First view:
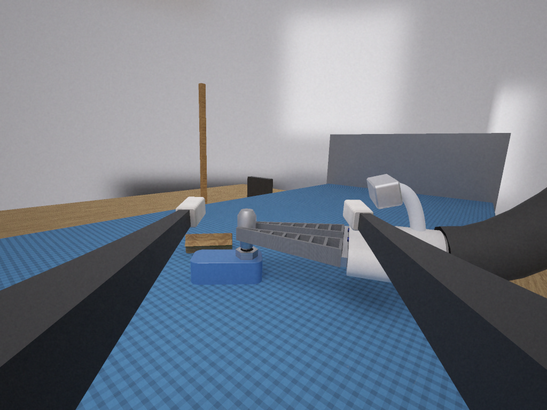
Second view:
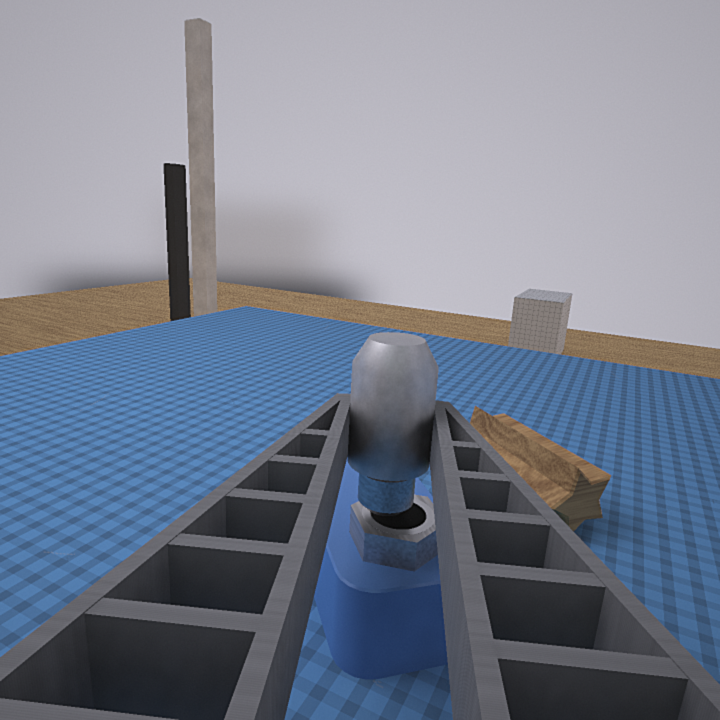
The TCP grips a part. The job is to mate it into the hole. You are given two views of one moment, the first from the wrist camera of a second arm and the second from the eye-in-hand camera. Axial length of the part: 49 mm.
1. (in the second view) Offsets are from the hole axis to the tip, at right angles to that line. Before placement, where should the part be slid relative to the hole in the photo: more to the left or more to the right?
It should be slid more to the right.
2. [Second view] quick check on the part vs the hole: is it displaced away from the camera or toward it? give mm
toward the camera, 1 mm
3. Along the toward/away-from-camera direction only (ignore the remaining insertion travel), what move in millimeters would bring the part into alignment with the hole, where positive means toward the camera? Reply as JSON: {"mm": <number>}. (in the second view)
{"mm": -1}
